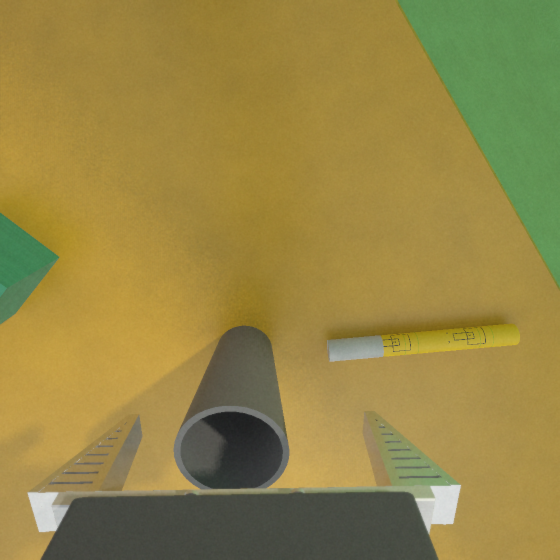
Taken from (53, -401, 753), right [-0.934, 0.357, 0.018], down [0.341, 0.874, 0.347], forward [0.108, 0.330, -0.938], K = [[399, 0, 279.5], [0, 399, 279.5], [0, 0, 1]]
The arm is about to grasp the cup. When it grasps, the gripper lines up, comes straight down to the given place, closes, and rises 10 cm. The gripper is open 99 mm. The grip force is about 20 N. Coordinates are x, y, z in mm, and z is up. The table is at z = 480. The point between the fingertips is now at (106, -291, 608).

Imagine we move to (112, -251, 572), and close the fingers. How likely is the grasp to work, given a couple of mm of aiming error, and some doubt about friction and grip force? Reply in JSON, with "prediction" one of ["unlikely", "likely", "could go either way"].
{"prediction": "unlikely"}

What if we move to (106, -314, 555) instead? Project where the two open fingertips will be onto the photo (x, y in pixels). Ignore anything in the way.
(150, 326) and (330, 324)

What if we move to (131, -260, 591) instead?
(135, 463) and (327, 460)

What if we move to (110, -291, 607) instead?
(133, 426) and (354, 422)

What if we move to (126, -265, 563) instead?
(155, 417) and (327, 414)

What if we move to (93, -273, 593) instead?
(191, 424) and (392, 421)

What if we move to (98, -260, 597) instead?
(191, 452) and (392, 449)

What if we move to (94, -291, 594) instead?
(171, 398) and (379, 395)

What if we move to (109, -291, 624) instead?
(120, 454) and (362, 450)
